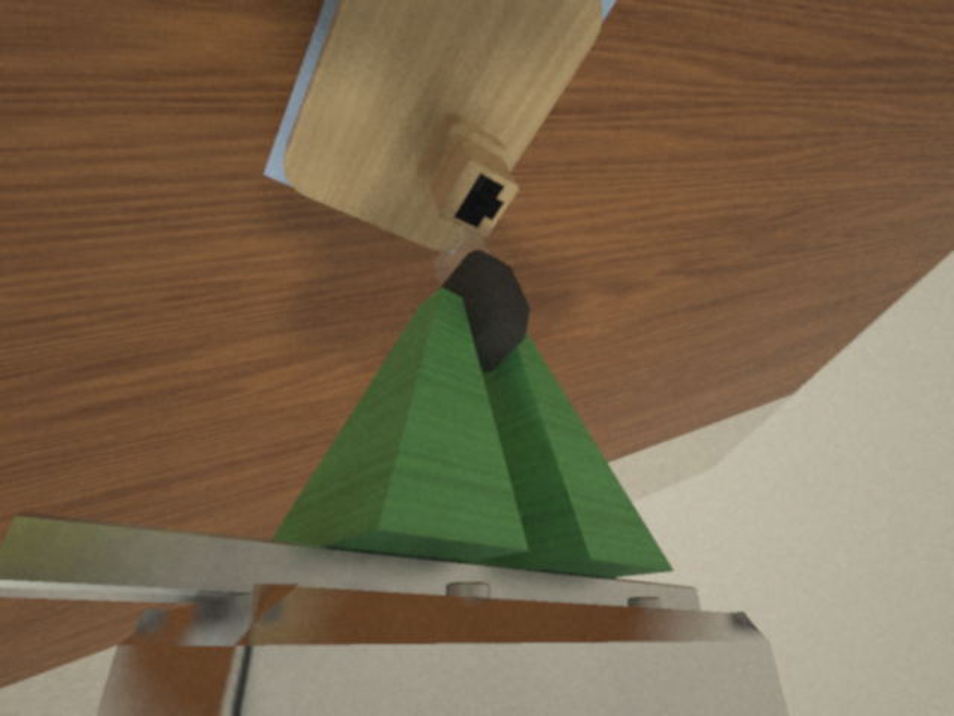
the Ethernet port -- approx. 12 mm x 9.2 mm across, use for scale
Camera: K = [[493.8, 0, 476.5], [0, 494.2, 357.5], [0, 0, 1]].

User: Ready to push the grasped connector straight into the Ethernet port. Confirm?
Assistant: No. Roll the grasped connector 6° anticlockwise, as seen from its tail end. Shift the grasped connector 9 mm to the right and 7 mm nearer to the camera. Then guide it straight in.
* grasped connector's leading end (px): (457, 250)
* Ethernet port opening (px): (478, 201)
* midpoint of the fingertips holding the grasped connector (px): (473, 314)
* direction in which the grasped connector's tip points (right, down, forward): [-0.22, -0.69, 0.69]
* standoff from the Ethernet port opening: 4 mm
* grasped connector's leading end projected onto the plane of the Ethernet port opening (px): (455, 241)
